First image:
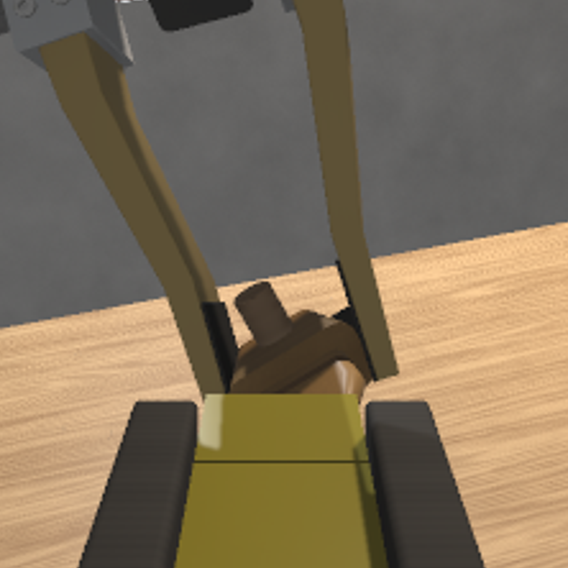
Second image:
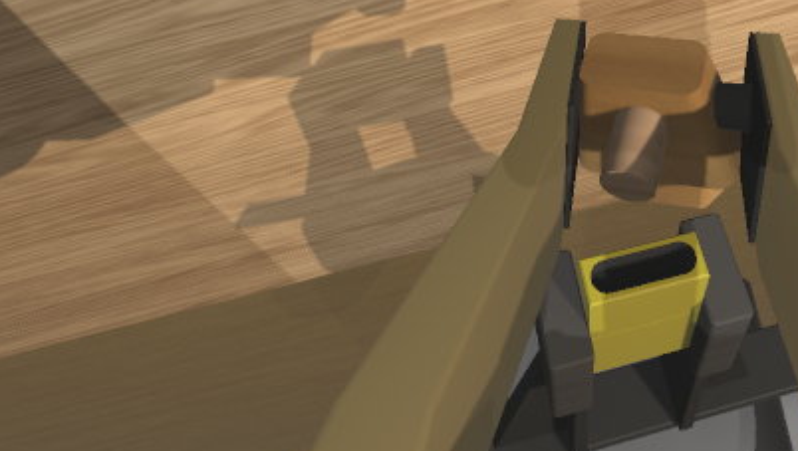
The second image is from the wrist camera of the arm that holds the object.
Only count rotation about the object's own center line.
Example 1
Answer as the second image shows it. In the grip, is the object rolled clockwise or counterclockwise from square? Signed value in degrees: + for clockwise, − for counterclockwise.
10.0
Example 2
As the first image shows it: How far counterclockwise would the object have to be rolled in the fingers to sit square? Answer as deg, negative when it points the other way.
-10.0
